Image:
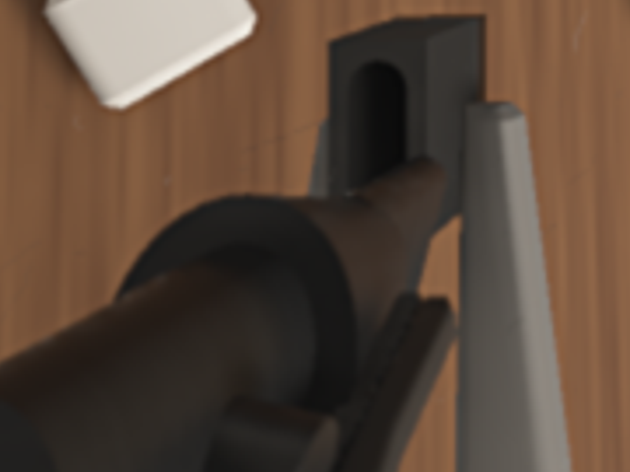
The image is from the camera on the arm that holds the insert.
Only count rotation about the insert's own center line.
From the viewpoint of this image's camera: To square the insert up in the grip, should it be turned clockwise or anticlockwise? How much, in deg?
anticlockwise, 14.3°
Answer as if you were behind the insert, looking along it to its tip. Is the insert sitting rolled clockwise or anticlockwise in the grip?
clockwise
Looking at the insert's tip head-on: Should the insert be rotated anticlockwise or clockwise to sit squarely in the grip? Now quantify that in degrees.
clockwise, 14.3°
